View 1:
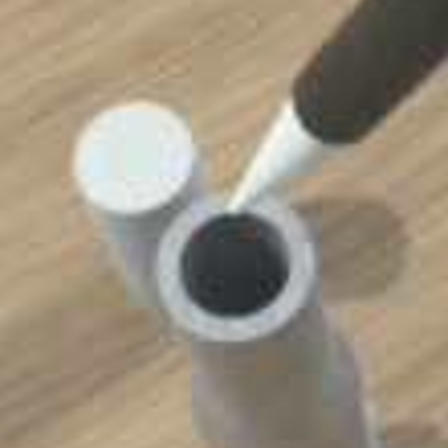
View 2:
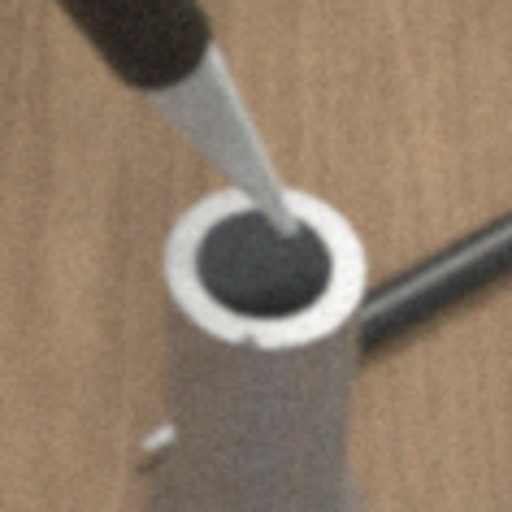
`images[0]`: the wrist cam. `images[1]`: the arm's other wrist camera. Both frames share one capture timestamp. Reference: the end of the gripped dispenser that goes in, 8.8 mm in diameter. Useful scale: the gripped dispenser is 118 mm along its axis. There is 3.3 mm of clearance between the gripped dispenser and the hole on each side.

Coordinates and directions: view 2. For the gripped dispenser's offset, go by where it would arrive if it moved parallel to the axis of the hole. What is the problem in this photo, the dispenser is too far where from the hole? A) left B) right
B
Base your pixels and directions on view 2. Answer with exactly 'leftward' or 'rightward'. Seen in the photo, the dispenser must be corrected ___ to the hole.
leftward
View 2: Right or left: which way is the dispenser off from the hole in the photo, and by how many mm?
Right, 2.7 mm
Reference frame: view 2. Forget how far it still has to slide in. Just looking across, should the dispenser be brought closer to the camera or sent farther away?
farther away
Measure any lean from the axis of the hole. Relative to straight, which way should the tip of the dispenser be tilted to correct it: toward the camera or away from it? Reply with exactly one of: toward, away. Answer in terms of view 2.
toward
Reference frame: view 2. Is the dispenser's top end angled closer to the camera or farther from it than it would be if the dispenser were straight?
It's angled closer to the camera.
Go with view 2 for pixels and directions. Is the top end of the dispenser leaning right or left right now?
Left
